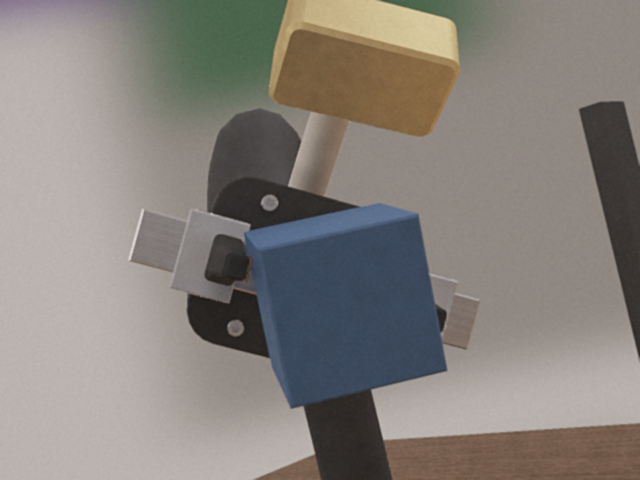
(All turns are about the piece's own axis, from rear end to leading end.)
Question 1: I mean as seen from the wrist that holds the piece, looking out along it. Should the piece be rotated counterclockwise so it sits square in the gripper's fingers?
Yes
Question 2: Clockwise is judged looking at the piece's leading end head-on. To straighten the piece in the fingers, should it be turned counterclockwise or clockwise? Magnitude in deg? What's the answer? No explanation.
Clockwise, 27 degrees
